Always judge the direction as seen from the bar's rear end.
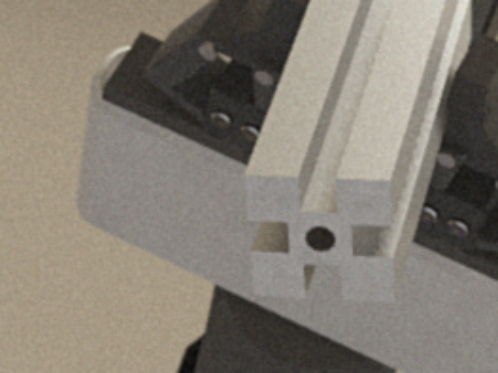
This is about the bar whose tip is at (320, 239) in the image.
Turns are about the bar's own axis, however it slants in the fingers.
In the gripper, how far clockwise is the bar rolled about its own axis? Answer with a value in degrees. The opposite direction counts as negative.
19.7

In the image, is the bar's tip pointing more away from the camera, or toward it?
toward
